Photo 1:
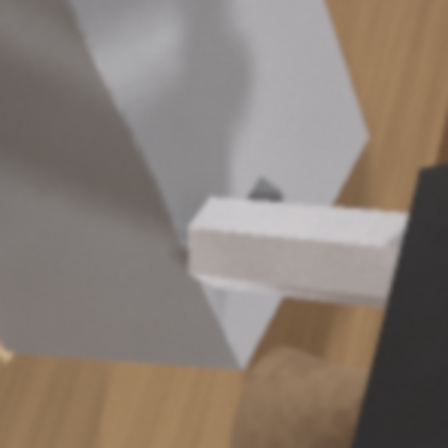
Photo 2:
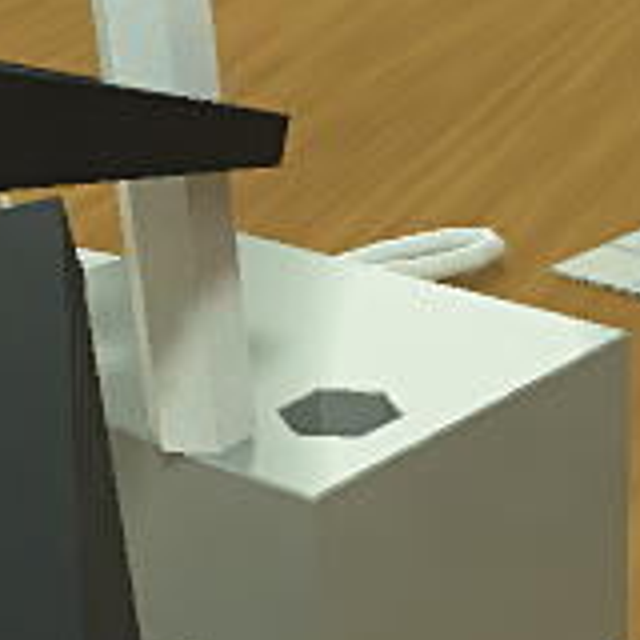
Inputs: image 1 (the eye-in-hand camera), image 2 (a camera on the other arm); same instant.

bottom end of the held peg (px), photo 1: [212, 242]
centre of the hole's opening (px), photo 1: [265, 223]
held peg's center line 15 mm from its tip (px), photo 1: [311, 252]
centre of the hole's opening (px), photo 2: [339, 412]
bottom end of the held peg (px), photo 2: [202, 429]
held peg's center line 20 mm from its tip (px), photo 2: [182, 262]
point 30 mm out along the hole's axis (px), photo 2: [326, 149]
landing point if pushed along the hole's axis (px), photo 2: [203, 434]
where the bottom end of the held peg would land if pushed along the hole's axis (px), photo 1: [208, 242]
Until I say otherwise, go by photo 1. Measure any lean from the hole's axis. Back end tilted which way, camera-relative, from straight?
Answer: Toward the camera.
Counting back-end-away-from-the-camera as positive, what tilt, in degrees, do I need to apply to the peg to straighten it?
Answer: 2 degrees
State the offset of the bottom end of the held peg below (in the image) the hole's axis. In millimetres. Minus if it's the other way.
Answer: 2.7
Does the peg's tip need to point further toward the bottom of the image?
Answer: Yes
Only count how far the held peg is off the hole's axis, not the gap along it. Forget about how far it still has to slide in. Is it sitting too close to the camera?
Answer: Yes
